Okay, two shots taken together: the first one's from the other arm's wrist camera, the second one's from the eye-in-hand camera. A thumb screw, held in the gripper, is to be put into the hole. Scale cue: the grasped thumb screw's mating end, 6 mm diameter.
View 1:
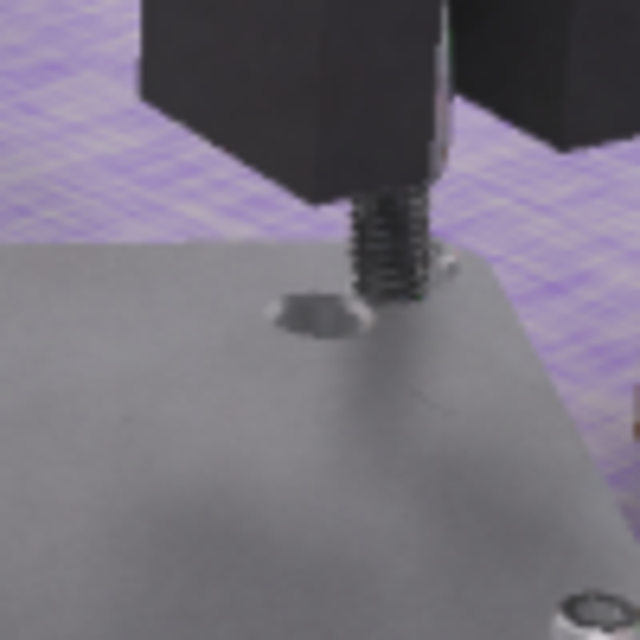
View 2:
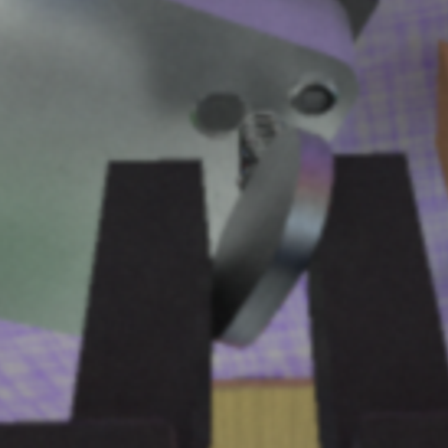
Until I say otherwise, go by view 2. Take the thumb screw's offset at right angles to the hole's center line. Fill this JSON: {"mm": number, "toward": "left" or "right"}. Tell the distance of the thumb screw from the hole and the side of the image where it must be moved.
{"mm": 5, "toward": "left"}
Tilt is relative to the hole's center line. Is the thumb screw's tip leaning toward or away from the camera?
It's leaning away from the camera.
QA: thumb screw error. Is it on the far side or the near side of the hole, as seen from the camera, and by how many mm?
Far side, 1 mm
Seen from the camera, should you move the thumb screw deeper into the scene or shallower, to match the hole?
Shallower
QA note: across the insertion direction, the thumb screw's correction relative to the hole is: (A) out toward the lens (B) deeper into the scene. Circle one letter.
A
